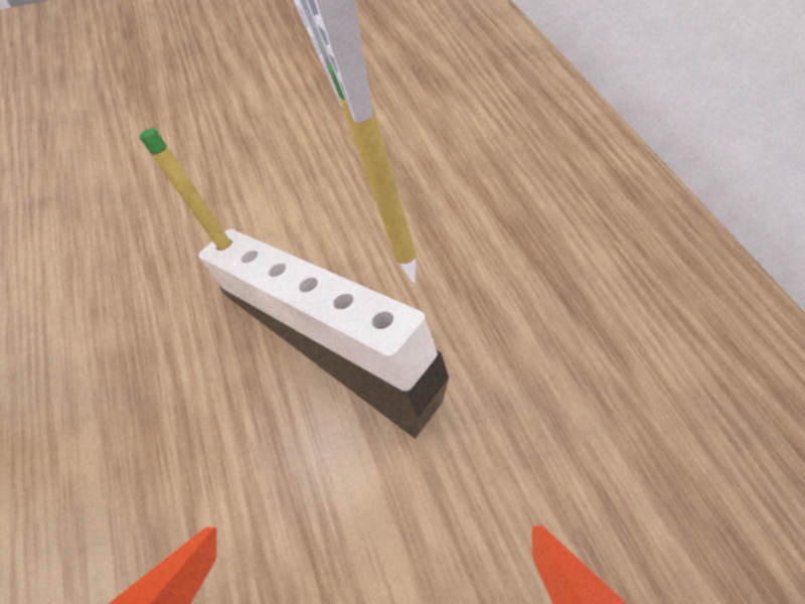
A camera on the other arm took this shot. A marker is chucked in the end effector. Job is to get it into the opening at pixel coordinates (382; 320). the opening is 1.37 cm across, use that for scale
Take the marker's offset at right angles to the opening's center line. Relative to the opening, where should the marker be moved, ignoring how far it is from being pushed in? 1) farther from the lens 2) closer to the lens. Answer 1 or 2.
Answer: 2

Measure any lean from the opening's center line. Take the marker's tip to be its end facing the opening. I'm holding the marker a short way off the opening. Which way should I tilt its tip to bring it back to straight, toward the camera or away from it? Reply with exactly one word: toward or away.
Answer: toward

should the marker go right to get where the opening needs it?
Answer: no

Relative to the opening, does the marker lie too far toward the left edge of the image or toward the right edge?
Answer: It lies too far toward the right edge.

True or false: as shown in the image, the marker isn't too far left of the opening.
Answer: True
